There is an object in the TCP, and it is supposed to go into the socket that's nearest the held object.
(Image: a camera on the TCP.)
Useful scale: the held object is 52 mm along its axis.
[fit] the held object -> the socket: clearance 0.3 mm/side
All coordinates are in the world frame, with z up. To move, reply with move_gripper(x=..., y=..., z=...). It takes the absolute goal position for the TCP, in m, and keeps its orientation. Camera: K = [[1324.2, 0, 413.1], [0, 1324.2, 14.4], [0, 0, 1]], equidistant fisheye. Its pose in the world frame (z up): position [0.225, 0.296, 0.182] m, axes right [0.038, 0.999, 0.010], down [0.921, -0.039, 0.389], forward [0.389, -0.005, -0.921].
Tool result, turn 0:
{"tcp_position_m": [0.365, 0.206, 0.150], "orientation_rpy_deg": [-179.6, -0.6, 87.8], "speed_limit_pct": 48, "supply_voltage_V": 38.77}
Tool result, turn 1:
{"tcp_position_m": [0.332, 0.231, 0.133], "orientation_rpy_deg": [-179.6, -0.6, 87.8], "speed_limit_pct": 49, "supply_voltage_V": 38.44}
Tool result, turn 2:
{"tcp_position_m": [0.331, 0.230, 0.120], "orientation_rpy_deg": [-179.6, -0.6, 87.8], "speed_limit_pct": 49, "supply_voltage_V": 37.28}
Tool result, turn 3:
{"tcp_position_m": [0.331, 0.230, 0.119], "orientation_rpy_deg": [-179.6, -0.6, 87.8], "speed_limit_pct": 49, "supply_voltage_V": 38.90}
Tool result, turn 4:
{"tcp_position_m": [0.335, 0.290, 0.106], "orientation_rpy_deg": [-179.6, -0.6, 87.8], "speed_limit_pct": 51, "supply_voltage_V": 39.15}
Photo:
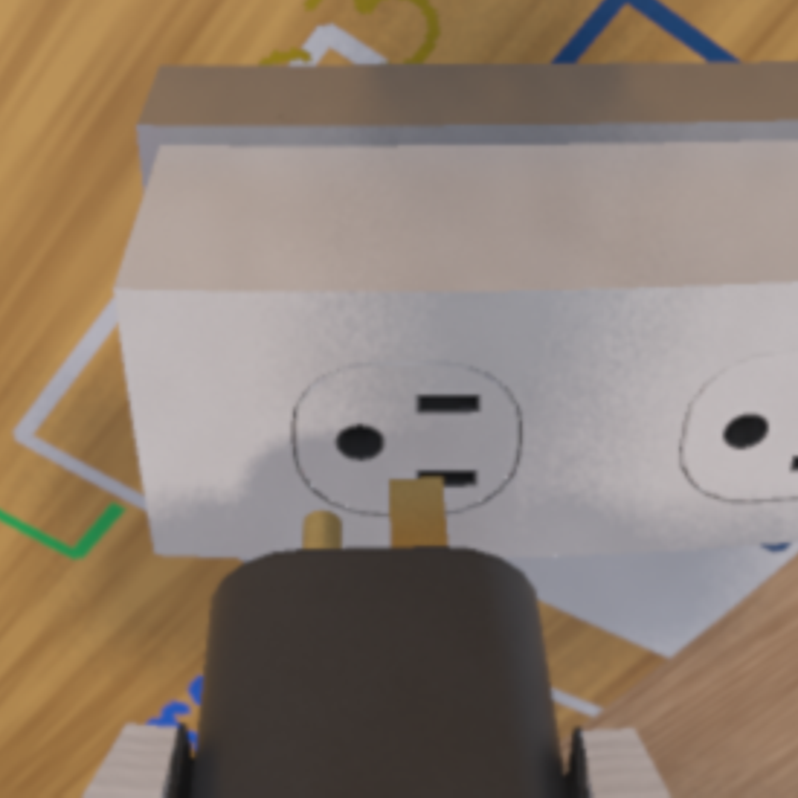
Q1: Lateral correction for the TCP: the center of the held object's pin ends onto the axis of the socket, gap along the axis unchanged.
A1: move_gripper(x=0.333, y=0.294, z=0.106)
